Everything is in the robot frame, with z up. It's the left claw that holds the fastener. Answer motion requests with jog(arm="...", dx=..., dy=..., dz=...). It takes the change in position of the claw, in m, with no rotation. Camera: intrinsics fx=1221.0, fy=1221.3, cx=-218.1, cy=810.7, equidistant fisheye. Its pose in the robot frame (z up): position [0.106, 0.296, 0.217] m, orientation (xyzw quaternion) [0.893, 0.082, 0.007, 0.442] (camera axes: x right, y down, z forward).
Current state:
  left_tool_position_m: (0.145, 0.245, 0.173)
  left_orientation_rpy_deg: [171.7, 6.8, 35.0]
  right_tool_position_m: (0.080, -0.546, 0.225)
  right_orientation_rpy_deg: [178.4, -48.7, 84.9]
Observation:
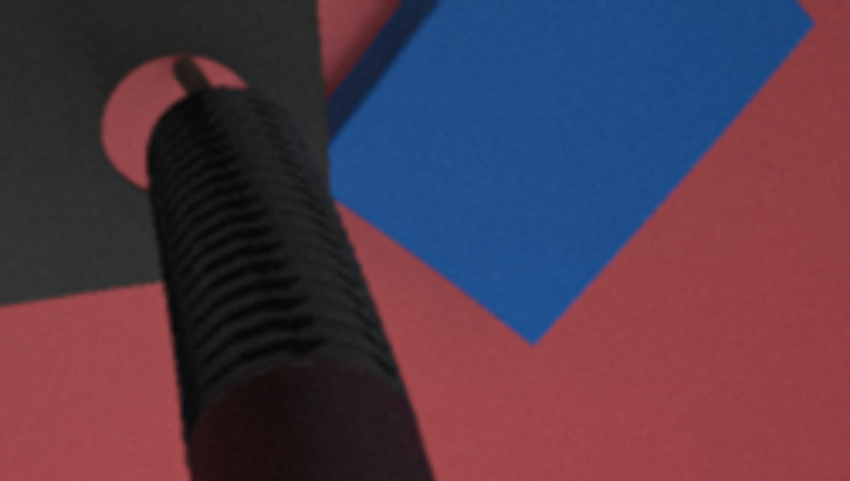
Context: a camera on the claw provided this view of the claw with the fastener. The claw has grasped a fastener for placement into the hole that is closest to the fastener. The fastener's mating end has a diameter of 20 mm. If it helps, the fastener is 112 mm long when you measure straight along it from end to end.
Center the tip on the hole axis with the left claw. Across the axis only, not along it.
jog(arm="left", dx=-0.003, dy=-0.002, dz=0.000)
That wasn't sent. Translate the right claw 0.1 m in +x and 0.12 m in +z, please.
jog(arm="right", dx=0.100, dy=0.000, dz=0.120)
